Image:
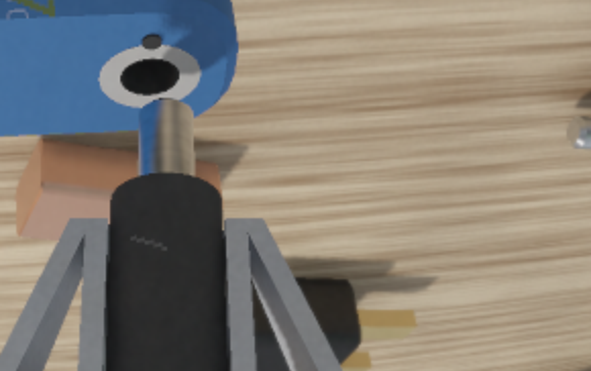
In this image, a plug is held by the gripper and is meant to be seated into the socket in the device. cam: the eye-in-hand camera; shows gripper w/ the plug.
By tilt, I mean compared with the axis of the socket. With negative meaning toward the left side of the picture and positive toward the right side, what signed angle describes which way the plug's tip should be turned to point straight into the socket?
-5°
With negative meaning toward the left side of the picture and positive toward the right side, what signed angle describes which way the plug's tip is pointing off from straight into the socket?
+5°
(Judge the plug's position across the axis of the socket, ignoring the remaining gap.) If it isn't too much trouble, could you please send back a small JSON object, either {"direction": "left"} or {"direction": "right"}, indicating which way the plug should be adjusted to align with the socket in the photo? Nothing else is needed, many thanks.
{"direction": "left"}
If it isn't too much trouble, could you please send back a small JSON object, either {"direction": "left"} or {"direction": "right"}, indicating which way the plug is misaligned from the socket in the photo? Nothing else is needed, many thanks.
{"direction": "right"}
